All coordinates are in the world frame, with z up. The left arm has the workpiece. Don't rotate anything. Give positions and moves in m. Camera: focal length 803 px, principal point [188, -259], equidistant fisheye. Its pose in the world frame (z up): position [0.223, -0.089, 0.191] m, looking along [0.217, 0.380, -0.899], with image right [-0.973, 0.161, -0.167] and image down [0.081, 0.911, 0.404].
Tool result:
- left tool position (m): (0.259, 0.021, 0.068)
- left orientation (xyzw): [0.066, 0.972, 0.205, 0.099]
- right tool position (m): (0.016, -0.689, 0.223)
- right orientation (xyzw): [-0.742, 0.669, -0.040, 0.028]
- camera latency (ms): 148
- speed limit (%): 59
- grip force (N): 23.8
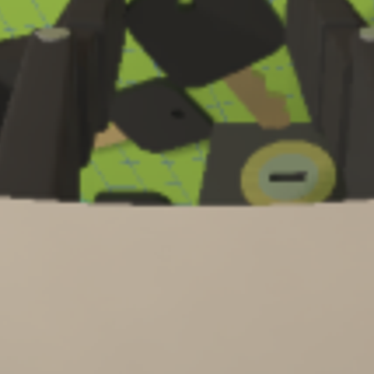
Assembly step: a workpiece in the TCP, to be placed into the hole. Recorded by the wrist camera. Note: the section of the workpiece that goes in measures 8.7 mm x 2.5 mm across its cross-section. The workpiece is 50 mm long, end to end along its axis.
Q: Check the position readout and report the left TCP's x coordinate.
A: 0.259
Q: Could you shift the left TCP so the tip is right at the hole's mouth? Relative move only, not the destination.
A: (0.000, 0.016, 0.004)
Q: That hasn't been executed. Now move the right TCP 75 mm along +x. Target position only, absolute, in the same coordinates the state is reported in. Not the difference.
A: (0.091, -0.689, 0.223)
